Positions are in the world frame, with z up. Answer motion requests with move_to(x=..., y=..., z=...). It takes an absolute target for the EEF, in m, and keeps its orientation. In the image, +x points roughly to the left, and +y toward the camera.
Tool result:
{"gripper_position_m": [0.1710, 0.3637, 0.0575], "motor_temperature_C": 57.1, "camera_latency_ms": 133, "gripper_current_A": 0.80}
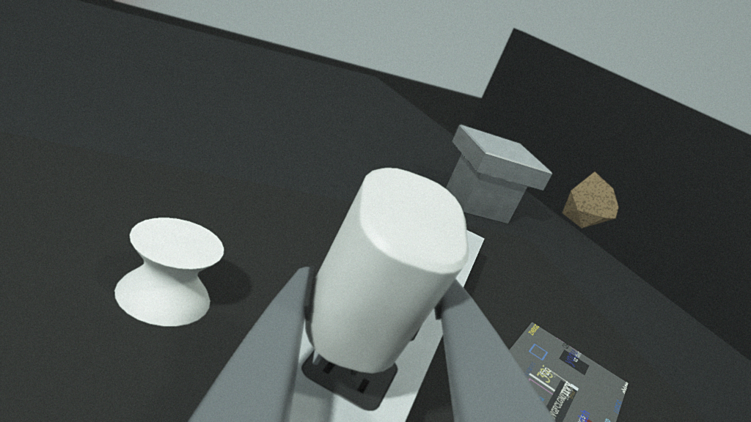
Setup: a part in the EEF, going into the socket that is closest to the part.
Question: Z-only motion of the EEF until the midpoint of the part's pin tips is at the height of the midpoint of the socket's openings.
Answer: move_to(x=0.1710, y=0.3637, z=0.0503)

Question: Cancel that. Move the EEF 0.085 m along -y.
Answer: move_to(x=0.1710, y=0.2787, z=0.0575)
